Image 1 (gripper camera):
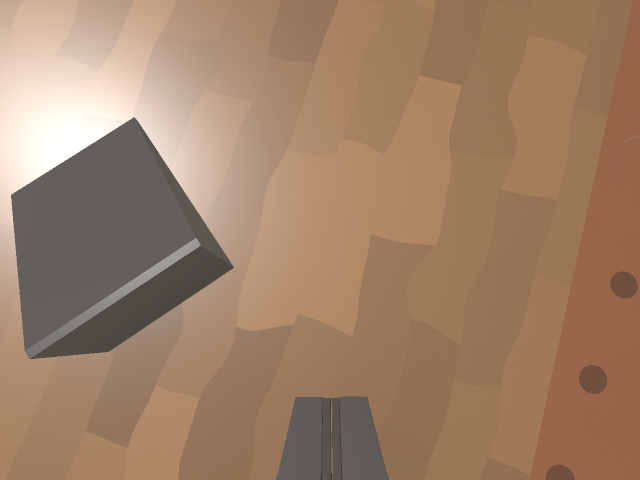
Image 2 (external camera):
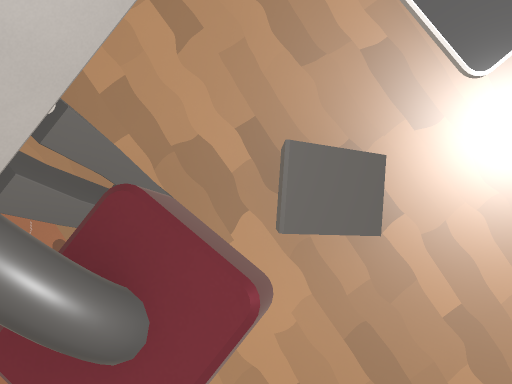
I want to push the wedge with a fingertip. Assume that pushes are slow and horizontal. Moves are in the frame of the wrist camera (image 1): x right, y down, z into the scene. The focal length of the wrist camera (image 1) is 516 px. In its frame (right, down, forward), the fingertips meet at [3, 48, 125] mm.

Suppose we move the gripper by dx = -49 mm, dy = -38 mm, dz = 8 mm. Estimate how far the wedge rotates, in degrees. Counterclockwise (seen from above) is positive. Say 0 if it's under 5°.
0

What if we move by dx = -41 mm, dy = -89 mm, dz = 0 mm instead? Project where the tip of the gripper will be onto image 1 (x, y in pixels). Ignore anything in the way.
[164, 72]
